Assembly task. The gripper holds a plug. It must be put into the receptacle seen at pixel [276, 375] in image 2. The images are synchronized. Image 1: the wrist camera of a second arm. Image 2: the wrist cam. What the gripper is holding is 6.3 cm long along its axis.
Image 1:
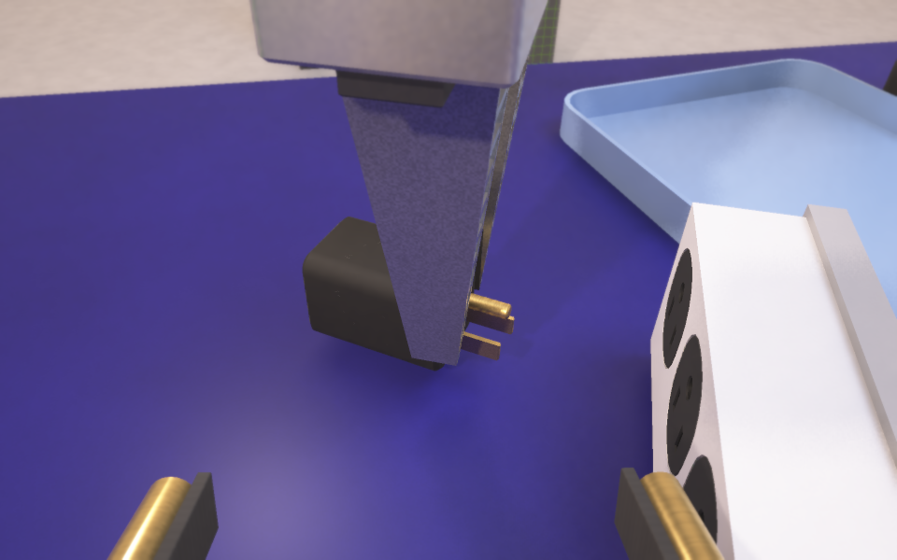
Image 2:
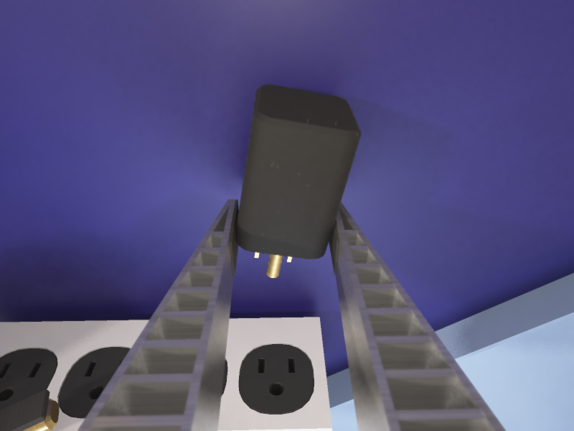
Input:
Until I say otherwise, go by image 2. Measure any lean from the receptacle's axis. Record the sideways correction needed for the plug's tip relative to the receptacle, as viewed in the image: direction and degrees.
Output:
Right, 11°

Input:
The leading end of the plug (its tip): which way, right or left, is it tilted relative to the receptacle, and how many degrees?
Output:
Left, 11°

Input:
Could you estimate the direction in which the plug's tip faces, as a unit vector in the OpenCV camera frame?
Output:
[-0.18, 0.81, 0.55]

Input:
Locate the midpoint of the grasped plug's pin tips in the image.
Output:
(272, 264)

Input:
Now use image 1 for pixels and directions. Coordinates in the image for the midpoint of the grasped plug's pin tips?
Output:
(507, 326)

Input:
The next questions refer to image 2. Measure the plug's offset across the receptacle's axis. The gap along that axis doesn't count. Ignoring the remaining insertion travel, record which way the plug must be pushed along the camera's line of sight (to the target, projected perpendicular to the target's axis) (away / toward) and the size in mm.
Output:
Toward, 16.6 mm

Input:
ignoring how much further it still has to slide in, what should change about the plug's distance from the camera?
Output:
make it closer

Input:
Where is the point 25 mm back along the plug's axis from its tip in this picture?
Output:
(284, 210)

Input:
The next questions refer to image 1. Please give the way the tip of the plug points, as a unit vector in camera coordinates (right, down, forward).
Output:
[0.92, 0.27, -0.29]

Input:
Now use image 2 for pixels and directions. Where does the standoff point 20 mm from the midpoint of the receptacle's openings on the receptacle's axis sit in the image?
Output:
(275, 344)

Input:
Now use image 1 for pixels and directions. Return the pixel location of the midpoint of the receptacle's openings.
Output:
(676, 308)

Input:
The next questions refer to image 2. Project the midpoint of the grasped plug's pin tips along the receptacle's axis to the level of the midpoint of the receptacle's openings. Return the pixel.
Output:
(274, 342)

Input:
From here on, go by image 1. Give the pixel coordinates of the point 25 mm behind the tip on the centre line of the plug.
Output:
(433, 304)

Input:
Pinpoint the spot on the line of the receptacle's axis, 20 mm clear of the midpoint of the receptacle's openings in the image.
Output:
(603, 297)

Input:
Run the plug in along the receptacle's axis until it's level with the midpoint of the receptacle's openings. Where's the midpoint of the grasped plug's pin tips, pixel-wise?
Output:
(662, 352)
